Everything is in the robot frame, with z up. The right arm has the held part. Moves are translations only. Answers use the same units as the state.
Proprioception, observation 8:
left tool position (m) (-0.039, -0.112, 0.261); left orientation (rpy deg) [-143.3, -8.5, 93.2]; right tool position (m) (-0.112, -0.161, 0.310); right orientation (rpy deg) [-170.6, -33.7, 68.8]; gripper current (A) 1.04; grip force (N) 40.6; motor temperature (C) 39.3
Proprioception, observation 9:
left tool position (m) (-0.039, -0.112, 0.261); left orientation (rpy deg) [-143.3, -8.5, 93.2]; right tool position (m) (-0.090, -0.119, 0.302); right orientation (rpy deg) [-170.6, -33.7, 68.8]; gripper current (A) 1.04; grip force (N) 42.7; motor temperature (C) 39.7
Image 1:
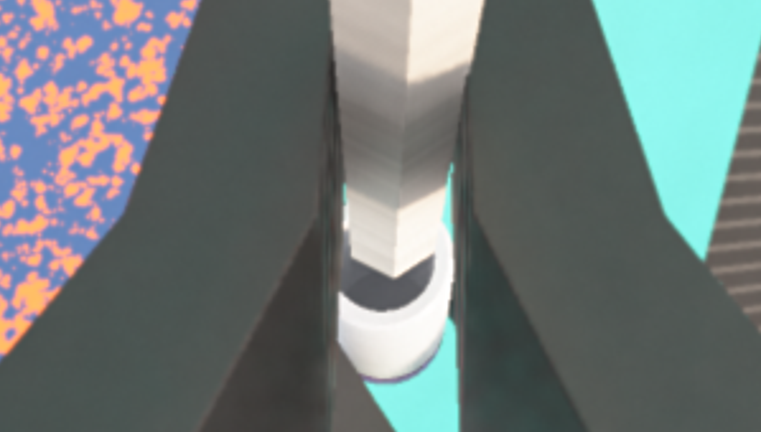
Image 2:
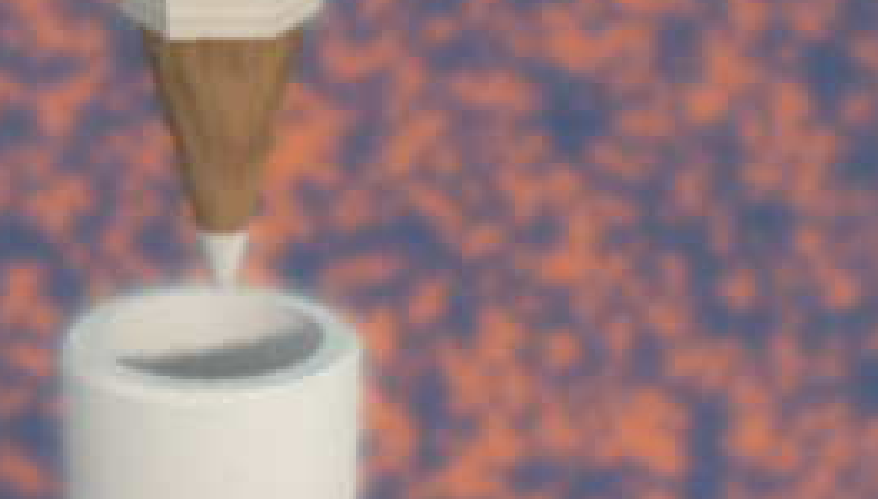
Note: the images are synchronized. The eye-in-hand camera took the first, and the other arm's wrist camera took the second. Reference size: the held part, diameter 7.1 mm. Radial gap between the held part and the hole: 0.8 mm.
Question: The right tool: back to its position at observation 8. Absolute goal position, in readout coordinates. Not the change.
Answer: (-0.112, -0.161, 0.310)
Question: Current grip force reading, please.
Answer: 42.7 N
